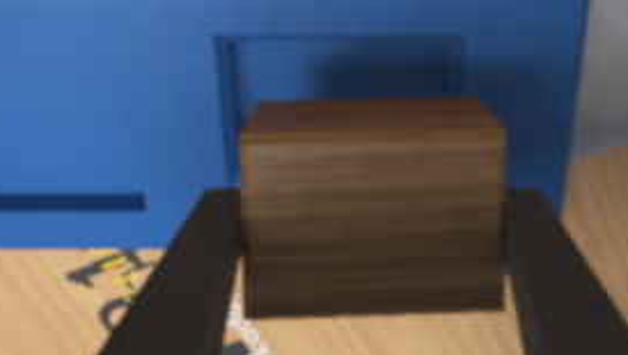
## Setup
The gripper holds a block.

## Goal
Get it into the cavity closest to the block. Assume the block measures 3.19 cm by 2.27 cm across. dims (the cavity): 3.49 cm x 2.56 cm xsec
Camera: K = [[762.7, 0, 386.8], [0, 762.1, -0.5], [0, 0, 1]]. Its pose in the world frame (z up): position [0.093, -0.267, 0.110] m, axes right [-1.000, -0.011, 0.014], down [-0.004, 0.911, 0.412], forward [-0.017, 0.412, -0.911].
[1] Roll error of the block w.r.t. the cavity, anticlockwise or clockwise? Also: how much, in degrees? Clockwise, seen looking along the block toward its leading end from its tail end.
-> 0.0°
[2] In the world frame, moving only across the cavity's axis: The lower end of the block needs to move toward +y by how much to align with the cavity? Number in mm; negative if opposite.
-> -2.4
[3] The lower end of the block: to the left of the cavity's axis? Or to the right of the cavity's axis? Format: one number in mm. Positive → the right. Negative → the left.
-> 4.5
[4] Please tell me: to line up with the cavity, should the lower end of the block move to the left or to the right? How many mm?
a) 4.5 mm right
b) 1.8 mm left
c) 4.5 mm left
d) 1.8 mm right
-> c
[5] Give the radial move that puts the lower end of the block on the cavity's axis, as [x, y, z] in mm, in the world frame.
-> [4.4, -2.4, 0.0]
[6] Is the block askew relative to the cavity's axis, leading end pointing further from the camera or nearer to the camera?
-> further
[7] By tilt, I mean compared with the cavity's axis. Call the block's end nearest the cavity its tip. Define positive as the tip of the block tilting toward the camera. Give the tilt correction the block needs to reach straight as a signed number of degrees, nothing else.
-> 21.0
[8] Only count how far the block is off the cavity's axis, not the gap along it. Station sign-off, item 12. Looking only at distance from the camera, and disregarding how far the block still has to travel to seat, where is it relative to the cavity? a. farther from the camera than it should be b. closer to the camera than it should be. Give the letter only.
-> a
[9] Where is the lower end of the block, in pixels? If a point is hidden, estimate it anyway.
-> [368, 173]
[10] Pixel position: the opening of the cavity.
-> [341, 116]
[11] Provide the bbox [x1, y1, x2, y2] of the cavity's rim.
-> [226, 45, 453, 181]
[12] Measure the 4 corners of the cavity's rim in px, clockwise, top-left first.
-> [226, 45], [453, 46], [446, 181], [238, 181]
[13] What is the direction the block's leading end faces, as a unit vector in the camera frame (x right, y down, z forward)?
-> [-0.06, -0.06, 1.00]
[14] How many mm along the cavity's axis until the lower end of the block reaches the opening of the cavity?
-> 11.5 mm
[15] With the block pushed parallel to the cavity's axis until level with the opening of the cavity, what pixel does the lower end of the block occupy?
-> [368, 129]
